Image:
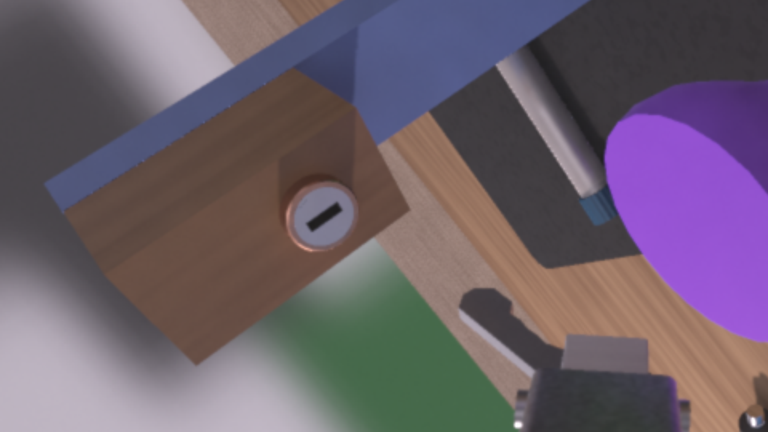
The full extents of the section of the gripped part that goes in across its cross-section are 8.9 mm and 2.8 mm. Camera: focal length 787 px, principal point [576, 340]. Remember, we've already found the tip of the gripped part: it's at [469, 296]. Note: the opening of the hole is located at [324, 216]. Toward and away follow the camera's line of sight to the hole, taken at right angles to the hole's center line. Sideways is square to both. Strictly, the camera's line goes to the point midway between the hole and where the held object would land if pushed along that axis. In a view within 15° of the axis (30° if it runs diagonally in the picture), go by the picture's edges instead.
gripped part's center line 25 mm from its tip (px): [548, 358]
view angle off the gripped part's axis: 45 degrees
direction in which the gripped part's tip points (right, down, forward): [-0.64, -0.48, 0.60]
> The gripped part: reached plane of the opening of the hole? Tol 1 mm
no
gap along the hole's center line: 53.7 mm
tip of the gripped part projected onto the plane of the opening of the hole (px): [344, 197]
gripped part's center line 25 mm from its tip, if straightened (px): [548, 358]
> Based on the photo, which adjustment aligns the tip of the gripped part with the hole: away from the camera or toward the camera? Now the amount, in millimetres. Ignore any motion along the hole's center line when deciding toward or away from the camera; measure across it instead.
toward, 0.6 mm
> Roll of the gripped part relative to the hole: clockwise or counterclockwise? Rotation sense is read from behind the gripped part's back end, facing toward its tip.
clockwise
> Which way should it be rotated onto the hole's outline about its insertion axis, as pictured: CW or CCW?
CCW
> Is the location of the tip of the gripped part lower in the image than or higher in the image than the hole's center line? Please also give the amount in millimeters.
higher, 6.6 mm
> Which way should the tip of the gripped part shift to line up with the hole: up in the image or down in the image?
down
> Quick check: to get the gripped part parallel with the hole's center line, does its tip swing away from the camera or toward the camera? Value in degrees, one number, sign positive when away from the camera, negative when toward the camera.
0
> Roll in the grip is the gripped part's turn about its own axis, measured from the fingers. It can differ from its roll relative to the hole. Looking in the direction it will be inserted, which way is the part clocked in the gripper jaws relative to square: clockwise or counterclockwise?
Counterclockwise
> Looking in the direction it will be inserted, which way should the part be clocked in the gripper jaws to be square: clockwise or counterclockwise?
Clockwise
